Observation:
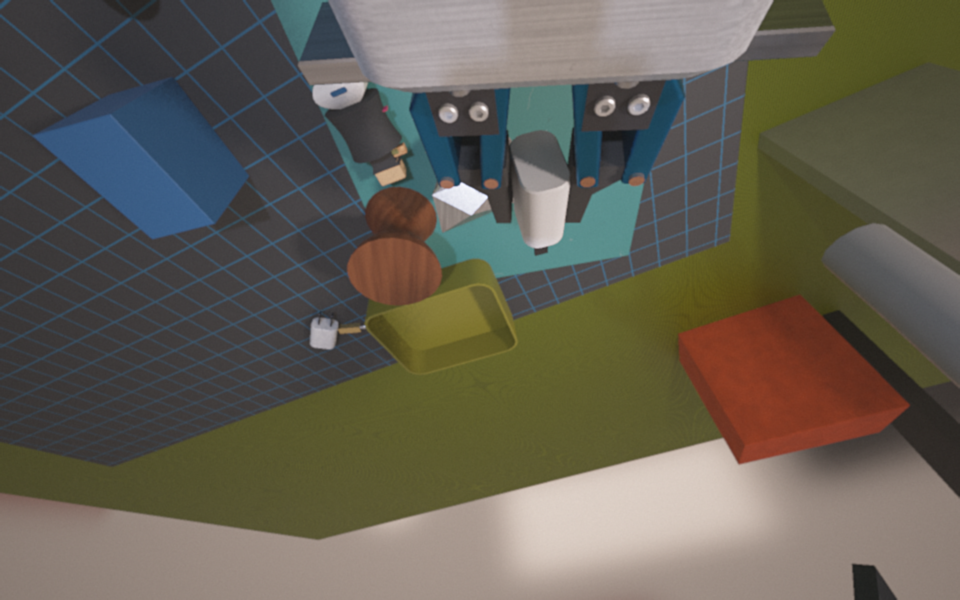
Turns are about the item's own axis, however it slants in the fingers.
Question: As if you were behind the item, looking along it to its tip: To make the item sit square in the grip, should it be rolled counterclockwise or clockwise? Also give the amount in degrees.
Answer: Clockwise, 17°
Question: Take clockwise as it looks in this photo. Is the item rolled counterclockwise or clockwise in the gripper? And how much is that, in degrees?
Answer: Counterclockwise, 17°
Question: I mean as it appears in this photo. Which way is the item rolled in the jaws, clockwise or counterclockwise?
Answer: Counterclockwise
